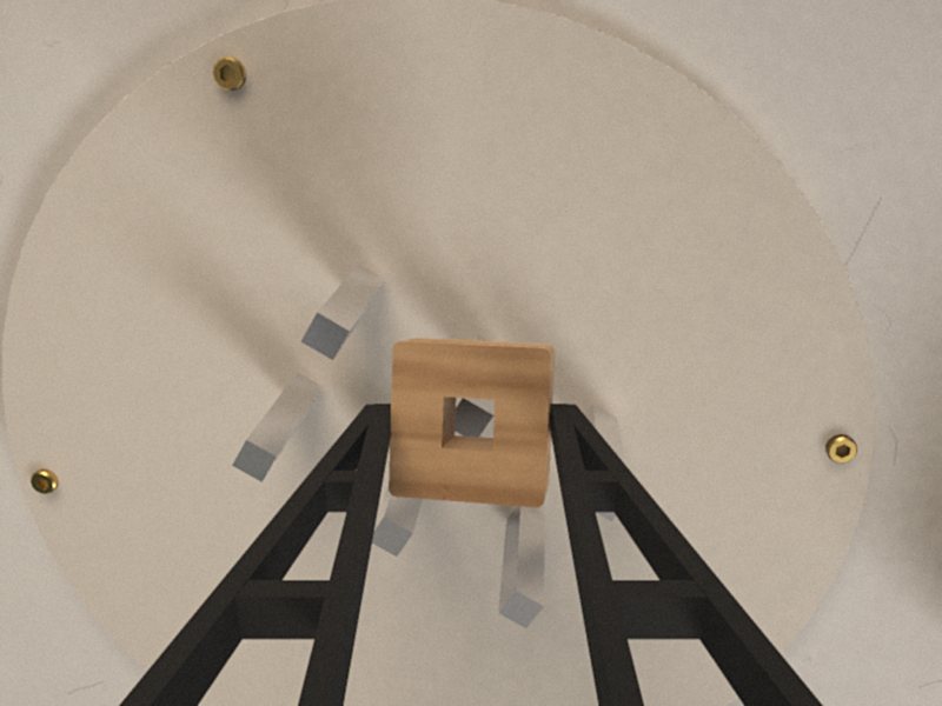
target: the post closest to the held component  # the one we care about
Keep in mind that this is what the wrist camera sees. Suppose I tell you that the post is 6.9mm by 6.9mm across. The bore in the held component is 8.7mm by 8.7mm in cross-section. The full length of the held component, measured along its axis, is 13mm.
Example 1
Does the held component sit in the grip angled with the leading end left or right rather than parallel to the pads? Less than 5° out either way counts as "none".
Right
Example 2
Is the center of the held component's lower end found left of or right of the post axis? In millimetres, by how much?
1.6 mm right
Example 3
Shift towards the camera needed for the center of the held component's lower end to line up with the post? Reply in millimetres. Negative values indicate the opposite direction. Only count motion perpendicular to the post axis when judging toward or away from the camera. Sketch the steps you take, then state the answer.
Leading end at (479, 413), post at (469, 420)
Gap along the axis ≈ 5.7 mm
Pushed straight on, it lands at (481, 400)
Its miss has a component of 21.6 px towards the camera
Scale that way ≈ 4.78 px/mm
Offset = 21.6 / 4.78 = 4.5 mm
Answer: -4.5
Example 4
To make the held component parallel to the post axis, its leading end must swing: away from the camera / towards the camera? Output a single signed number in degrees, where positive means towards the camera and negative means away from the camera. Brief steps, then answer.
Leading end at (479, 413)
10 mm back along its center line: (470, 421)
If it were straight, that would be at (474, 438)
The difference has a component of 14.1 px towards the camera
At about 5.27 px/mm, that's 14.1 / 5.27 = 2.7 mm
Its back end leans asin(2.7 / 10) = 16° that way, so its leading end points away from the camera
Answer: 16
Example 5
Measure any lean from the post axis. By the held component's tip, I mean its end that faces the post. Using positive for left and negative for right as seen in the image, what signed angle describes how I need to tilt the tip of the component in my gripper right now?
7°
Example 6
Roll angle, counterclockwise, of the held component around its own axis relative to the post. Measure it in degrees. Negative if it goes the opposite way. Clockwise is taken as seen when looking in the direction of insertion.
31
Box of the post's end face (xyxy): [444, 397, 493, 442]
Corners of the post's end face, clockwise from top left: (462, 397), (493, 415), (475, 442), (444, 424)
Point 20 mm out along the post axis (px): (458, 471)
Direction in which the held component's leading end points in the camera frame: [0.16, -0.07, 0.99]
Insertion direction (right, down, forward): [0.09, -0.35, 0.93]
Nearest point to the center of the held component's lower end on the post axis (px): (466, 433)
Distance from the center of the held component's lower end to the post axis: 4.8 mm
